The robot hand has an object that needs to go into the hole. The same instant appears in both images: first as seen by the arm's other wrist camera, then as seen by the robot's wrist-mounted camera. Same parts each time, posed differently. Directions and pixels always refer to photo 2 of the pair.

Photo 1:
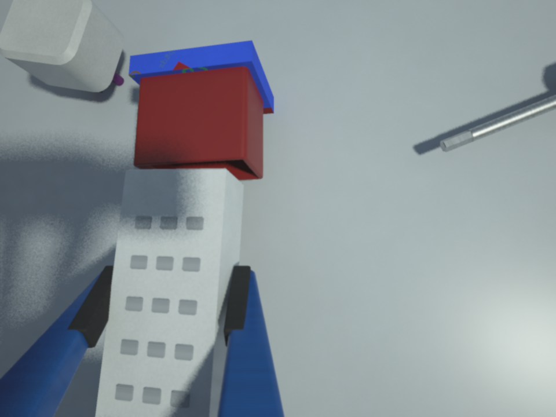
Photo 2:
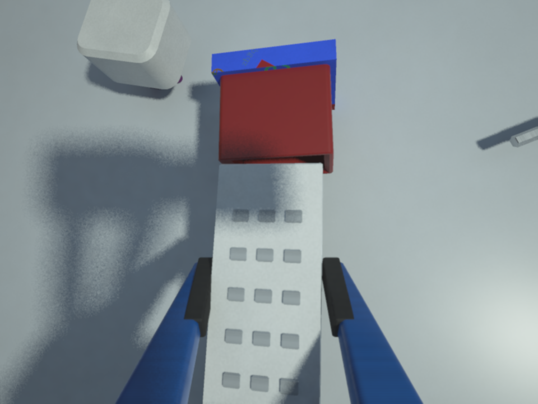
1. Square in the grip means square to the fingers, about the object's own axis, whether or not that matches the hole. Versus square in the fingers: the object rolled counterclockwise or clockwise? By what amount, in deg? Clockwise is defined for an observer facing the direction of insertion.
counterclockwise, 10 degrees

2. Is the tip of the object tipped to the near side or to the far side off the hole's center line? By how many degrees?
0 degrees
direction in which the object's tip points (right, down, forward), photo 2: [0.04, -0.98, 0.17]

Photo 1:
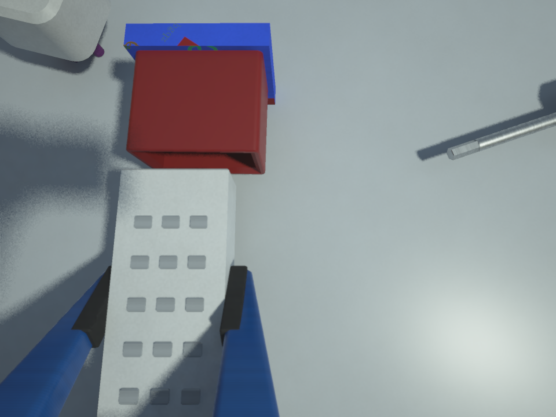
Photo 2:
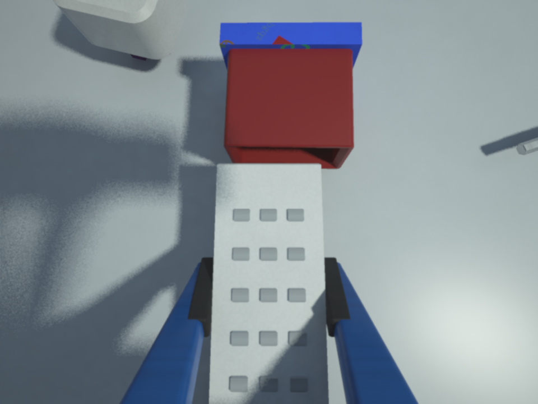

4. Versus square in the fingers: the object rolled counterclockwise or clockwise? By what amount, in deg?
0 degrees

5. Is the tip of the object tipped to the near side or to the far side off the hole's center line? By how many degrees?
far side, 2 degrees
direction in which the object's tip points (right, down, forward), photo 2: [0.00, -0.98, 0.20]

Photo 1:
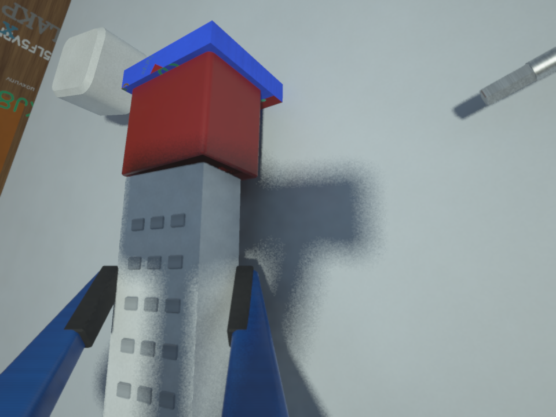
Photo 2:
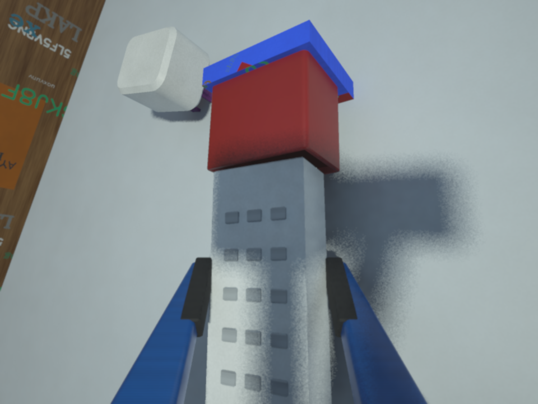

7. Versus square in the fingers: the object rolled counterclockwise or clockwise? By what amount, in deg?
counterclockwise, 27 degrees

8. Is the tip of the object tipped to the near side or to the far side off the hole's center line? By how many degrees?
near side, 1 degree
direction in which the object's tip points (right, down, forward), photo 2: [0.00, -0.98, 0.20]

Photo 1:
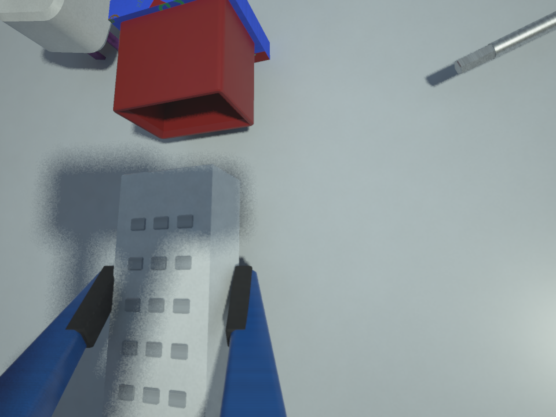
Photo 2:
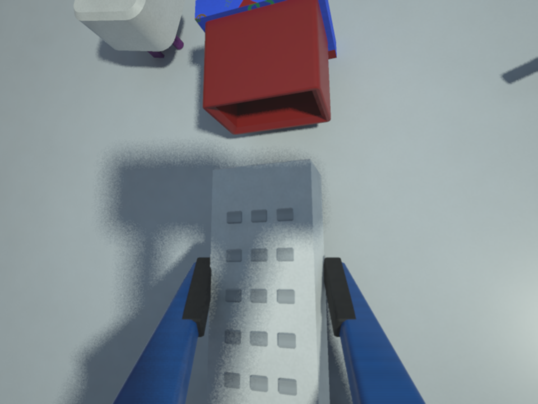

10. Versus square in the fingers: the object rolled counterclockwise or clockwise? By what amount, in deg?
counterclockwise, 18 degrees

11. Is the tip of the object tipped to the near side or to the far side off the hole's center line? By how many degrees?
0 degrees
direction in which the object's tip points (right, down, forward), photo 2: [-0.01, -0.98, 0.18]

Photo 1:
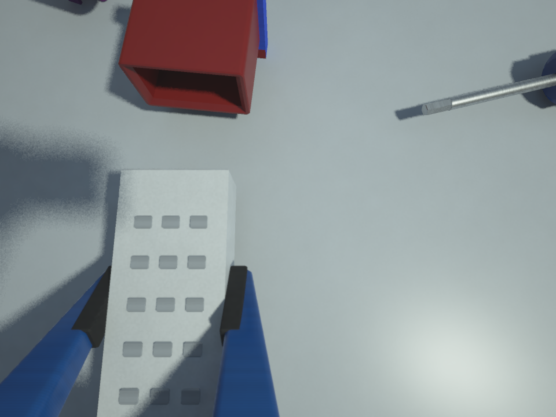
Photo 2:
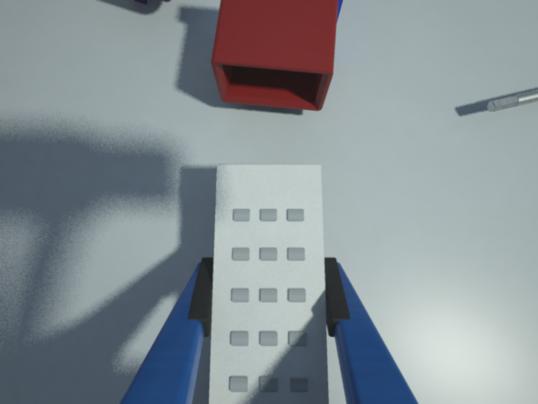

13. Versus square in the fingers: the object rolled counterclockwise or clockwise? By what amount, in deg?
0 degrees

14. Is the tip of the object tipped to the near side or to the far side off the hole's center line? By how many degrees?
0 degrees
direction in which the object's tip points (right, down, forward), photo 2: [0.00, -0.98, 0.20]

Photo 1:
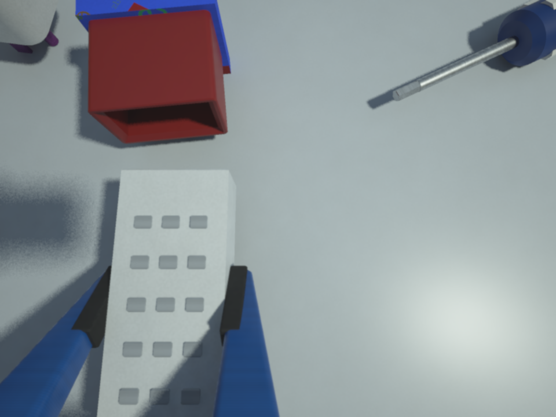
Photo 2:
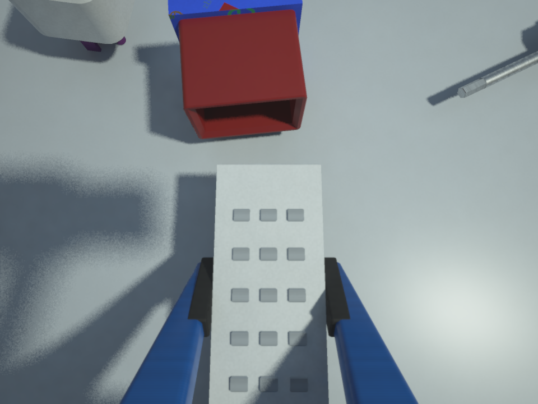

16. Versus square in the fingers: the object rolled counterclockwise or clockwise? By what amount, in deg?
0 degrees

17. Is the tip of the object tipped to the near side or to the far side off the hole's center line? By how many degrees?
0 degrees
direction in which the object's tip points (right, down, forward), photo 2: [0.00, -0.98, 0.20]
